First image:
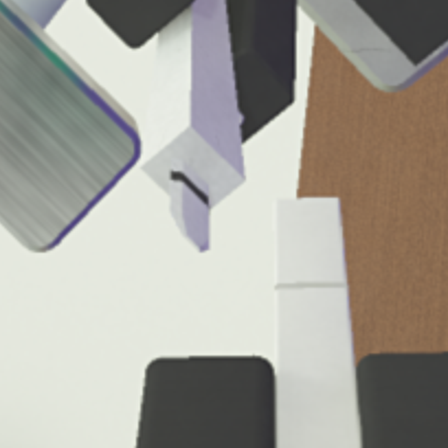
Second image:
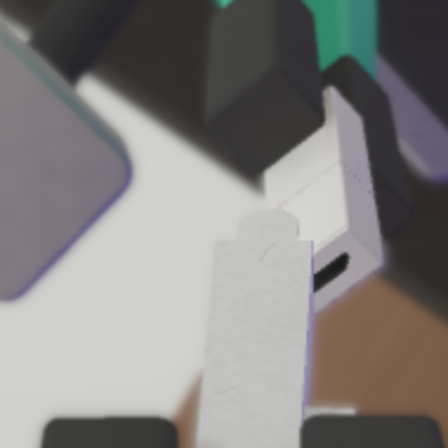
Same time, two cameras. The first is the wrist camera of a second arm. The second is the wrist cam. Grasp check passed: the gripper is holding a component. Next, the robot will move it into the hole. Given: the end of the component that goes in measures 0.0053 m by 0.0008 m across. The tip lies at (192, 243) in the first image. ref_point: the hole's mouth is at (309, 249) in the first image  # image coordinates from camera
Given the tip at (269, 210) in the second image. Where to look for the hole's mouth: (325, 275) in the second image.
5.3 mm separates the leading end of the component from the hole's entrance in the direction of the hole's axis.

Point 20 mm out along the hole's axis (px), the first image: (303, 146)
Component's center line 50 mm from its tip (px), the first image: (194, 26)
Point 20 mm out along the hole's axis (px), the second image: (335, 391)
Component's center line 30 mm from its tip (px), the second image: (256, 385)
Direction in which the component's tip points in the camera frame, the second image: [0.16, -0.27, 0.95]
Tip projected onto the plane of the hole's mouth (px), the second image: (269, 185)
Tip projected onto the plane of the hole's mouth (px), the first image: (189, 274)

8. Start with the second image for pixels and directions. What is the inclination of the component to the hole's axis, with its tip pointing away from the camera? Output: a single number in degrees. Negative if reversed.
1

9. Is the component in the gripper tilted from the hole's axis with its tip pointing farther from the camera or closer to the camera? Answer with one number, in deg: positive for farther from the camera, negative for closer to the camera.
1

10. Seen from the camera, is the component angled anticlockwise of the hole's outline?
No

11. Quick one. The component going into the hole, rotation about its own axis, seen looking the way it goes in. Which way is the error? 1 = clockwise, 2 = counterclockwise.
1

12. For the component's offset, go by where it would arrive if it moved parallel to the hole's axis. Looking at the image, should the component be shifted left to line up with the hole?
No

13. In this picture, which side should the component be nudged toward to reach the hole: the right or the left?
It should be nudged toward the right.

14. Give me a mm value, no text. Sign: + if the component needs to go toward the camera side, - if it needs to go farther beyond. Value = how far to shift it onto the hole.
-9.4

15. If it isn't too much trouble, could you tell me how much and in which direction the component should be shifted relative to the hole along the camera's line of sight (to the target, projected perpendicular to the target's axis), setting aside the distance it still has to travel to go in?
9.4 mm away from the camera

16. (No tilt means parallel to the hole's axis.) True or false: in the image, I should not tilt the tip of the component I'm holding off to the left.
False

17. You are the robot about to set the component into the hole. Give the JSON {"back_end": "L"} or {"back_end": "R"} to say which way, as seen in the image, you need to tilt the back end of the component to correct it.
{"back_end": "R"}

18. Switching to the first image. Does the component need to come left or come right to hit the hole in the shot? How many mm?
Right, 10.1 mm

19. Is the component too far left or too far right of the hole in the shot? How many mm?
Left, 10.1 mm
